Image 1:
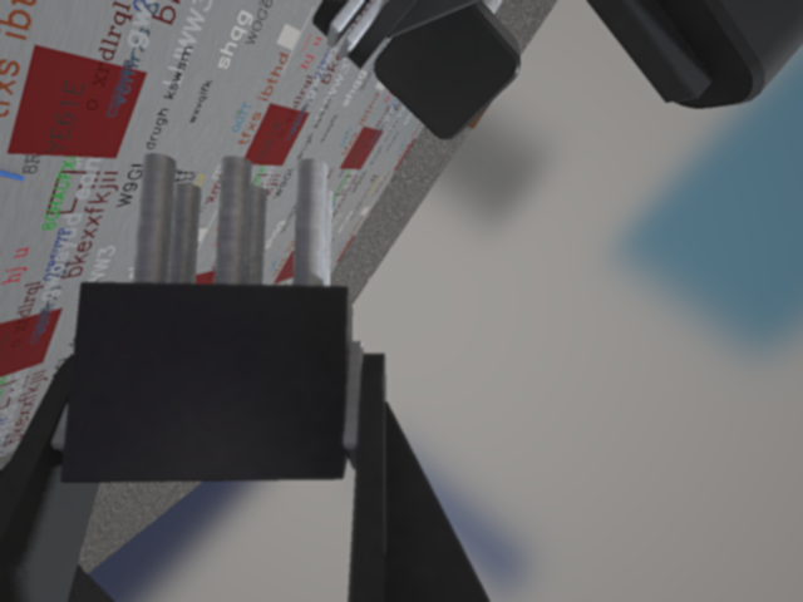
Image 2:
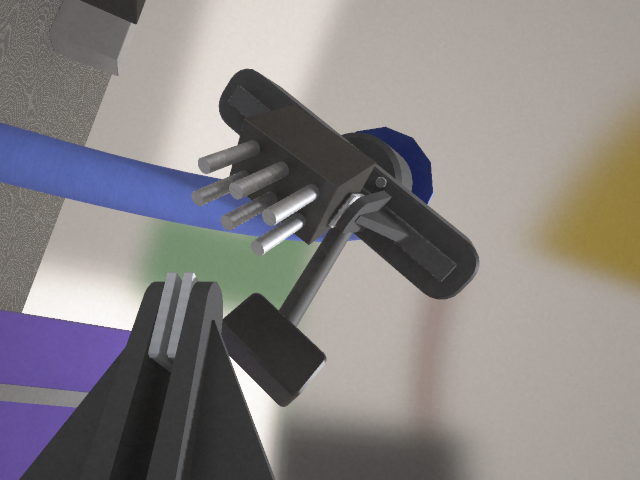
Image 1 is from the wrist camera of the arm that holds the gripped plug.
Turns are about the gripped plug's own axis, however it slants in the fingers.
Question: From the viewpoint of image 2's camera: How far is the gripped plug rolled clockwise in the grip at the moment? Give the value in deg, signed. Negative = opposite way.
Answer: -4
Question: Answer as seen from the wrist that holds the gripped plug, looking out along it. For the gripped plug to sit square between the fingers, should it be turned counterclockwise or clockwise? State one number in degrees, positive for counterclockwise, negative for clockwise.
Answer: 4
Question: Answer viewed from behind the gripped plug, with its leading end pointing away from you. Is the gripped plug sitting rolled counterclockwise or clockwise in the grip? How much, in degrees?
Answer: Clockwise, 4°
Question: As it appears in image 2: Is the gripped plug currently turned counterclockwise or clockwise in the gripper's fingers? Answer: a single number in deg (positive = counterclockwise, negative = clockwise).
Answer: 4
